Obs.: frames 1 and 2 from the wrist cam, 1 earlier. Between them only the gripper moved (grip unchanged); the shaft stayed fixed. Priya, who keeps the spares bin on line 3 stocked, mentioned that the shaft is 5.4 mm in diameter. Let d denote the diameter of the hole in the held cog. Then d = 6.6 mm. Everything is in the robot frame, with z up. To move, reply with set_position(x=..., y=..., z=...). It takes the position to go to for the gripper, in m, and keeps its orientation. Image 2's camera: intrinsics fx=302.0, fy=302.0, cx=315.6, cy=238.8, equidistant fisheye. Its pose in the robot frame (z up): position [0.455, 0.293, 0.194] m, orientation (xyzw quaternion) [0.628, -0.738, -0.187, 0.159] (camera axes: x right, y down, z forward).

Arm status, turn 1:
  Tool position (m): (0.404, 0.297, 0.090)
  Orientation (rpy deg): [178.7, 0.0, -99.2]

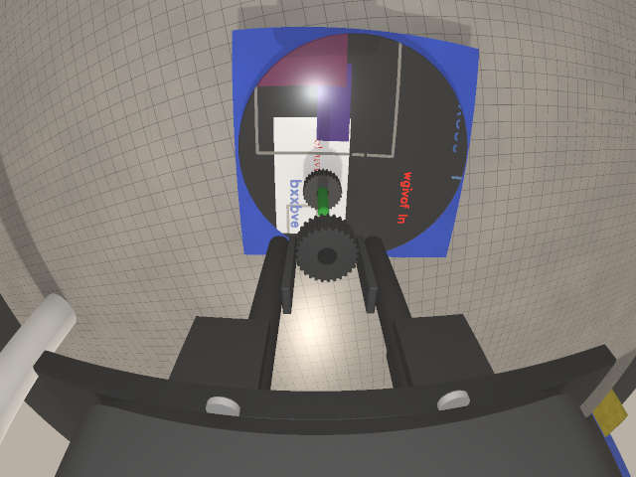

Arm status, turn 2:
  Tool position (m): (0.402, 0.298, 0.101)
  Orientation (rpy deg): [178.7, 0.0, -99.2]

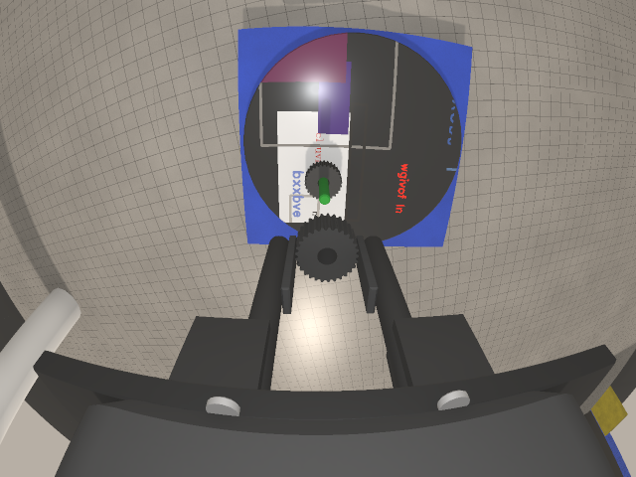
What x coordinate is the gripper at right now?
0.402

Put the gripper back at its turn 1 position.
set_position(x=0.404, y=0.297, z=0.090)

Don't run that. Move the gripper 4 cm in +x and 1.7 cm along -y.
set_position(x=0.442, y=0.281, z=0.101)

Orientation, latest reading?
[178.7, 0.0, -99.2]
